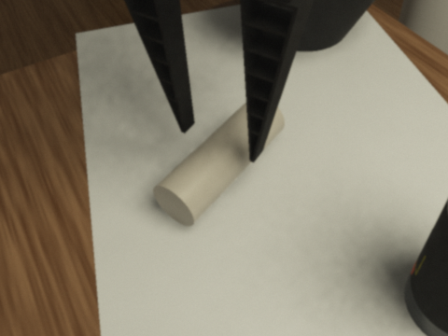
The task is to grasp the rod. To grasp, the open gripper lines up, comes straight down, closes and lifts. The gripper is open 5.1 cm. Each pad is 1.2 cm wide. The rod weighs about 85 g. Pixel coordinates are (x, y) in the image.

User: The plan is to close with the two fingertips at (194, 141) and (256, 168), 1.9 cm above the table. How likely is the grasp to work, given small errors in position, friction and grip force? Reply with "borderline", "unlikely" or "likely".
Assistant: borderline
